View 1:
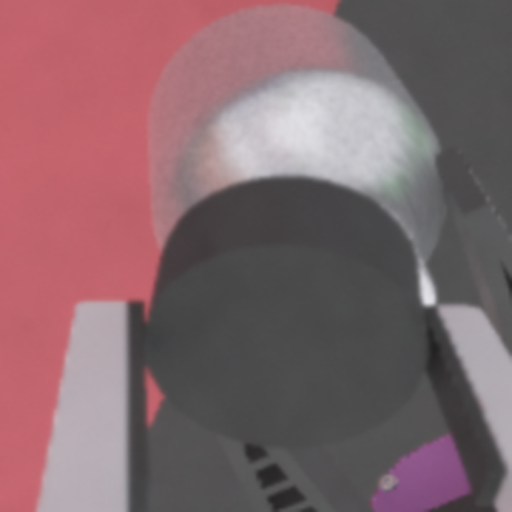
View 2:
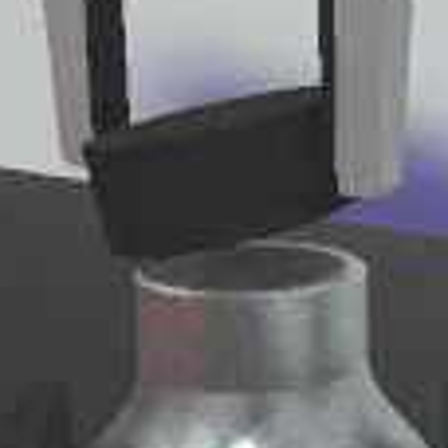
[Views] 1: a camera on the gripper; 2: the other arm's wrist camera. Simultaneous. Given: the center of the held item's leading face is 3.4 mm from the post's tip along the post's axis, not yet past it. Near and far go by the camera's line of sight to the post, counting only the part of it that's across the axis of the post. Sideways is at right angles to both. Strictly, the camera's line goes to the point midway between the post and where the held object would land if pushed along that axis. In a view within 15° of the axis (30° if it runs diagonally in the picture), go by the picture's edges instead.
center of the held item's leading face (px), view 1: [288, 282]
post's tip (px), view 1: [339, 321]
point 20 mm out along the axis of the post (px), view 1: [370, 424]
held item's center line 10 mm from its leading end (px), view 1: [285, 339]
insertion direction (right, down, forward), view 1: [0.01, -0.54, 0.84]
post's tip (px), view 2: [251, 265]
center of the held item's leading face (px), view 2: [237, 217]
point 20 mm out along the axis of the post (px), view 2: [246, 91]
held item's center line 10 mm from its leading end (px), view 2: [218, 139]
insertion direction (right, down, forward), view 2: [0.00, 0.97, 0.25]
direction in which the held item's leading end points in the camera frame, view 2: [0.20, 0.94, 0.26]
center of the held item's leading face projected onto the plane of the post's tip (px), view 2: [238, 244]
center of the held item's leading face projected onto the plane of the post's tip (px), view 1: [284, 267]
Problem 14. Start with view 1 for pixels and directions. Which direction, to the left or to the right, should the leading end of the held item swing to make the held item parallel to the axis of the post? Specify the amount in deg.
11.4° left
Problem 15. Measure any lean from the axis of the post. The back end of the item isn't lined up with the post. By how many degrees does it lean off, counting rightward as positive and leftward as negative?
-11.4°
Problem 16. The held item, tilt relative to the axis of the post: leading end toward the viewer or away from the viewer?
toward
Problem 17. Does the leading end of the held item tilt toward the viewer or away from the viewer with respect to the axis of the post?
toward
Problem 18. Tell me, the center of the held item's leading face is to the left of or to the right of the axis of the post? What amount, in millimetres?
5 mm left
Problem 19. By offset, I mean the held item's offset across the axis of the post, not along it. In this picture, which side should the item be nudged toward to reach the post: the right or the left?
It should be nudged toward the right.
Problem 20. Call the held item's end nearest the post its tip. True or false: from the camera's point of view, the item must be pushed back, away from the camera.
True
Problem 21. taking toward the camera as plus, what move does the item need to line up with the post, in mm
-11 mm
